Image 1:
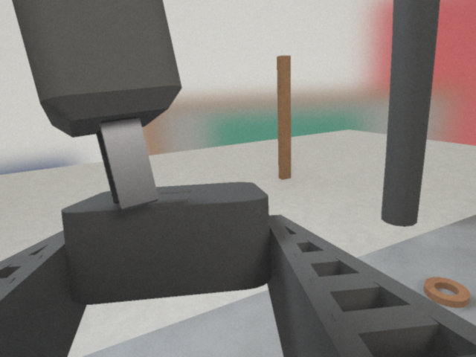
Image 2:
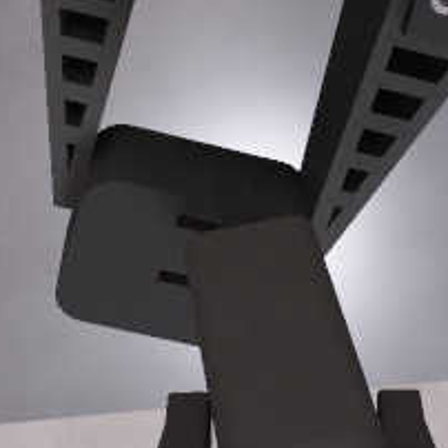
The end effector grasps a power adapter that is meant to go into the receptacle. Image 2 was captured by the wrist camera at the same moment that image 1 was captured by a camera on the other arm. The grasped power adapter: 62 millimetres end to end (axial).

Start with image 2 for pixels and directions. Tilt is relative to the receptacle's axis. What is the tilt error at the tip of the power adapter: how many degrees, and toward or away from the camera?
3° toward the camera

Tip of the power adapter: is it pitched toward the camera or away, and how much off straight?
Toward, 3°

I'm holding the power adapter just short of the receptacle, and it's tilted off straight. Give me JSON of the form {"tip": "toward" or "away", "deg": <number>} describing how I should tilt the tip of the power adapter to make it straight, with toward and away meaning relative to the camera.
{"tip": "away", "deg": 3}

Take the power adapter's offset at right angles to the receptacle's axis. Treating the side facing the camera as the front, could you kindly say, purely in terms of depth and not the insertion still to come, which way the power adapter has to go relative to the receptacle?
Toward the back

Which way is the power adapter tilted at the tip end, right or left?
Left

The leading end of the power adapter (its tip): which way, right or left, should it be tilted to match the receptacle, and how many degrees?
Right, 8°

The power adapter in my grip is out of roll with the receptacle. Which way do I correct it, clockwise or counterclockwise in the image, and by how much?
Clockwise, by 23°.

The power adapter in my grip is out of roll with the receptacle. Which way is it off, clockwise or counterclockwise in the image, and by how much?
Counterclockwise, by 23°.

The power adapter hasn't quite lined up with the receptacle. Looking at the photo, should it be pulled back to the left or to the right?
It should be pulled back to the left.
